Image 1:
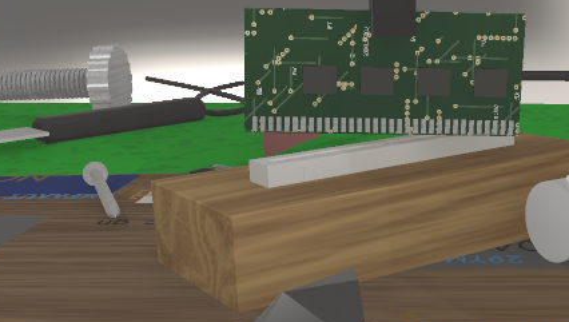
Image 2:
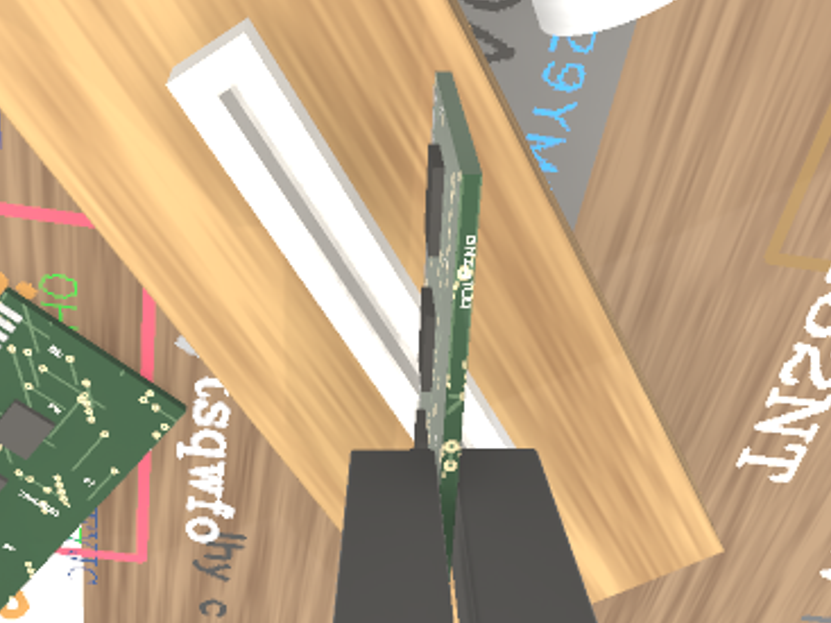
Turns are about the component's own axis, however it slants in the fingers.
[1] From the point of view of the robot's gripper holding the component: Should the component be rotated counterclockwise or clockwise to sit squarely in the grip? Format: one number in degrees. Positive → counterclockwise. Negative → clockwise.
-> 0.2
